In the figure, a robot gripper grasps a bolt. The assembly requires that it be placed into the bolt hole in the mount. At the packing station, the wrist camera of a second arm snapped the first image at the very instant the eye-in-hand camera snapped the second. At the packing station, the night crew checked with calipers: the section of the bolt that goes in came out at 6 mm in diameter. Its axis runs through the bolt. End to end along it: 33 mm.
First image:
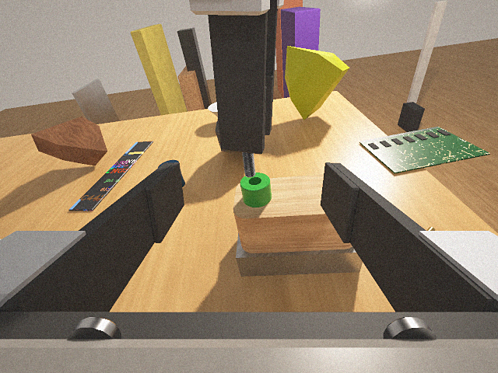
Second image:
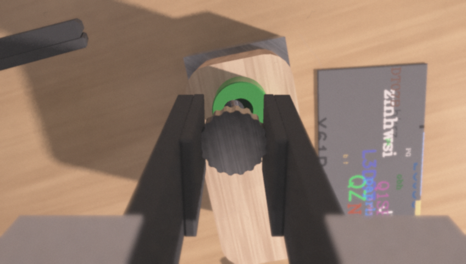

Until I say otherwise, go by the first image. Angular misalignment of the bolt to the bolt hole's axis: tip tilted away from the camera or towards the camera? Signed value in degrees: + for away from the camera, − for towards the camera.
0
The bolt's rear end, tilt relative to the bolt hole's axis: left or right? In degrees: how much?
right, 2°
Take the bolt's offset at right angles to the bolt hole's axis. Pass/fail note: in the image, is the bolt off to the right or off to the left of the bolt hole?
Off to the left
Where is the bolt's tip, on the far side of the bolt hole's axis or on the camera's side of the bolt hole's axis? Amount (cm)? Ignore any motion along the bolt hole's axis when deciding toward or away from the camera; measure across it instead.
camera's side, 0.15 cm
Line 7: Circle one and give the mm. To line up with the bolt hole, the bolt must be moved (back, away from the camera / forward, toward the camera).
Back, away from the camera, 1.5 mm
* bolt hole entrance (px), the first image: [254, 181]
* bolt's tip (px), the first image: [250, 174]
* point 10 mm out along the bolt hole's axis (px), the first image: [252, 166]
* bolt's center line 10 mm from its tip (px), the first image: [248, 159]
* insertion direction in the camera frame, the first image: [0.12, 0.78, 0.61]
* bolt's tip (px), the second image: [233, 109]
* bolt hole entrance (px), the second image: [240, 110]
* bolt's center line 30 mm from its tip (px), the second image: [233, 139]
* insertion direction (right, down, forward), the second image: [0.01, -0.25, 0.97]
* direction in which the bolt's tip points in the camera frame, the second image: [0.00, -0.27, 0.96]
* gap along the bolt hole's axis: 0.59 cm
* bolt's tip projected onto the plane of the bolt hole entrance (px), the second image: [233, 105]
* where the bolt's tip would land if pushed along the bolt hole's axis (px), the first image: [251, 183]
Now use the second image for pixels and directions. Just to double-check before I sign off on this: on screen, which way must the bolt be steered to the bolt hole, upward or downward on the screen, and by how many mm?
Downward, 1.5 mm
